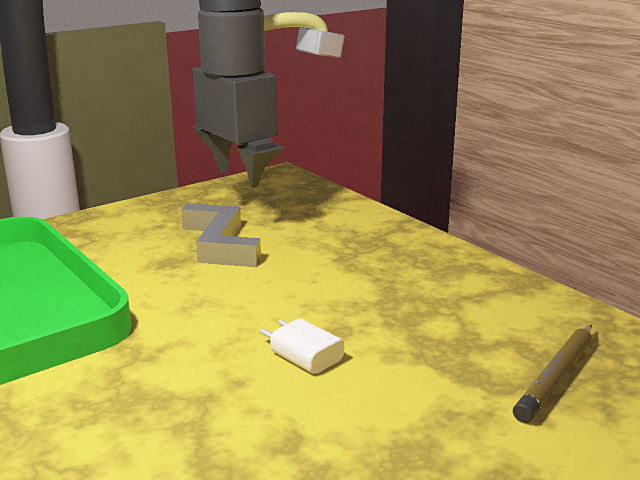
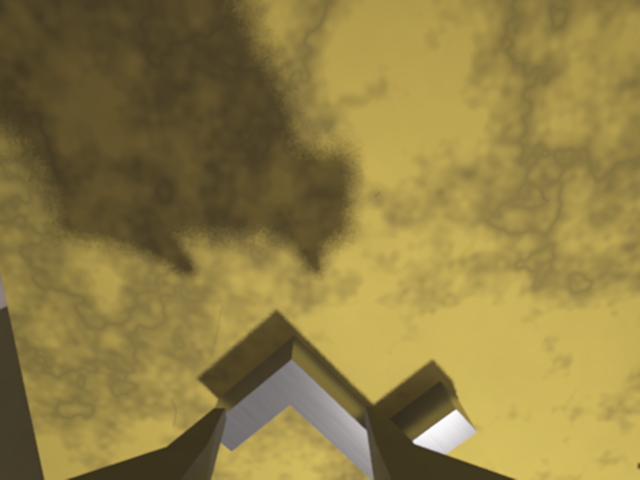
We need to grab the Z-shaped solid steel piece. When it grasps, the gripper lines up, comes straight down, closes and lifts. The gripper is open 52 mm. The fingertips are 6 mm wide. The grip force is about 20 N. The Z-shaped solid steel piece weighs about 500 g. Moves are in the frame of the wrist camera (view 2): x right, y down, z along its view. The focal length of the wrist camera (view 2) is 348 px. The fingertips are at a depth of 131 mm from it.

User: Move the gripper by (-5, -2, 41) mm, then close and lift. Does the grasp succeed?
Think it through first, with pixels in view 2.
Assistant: Open fingertips: (238, 366) and (343, 366)
Their height above the table: 12 mm
Way in: clear.
The fingers overlap it by 10 mm from their tips.
They meet a corner or a slope.
That's too steep for friction to hold.
Answer: No

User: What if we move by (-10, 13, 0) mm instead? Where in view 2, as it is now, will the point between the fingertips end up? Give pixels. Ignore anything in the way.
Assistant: (268, 447)
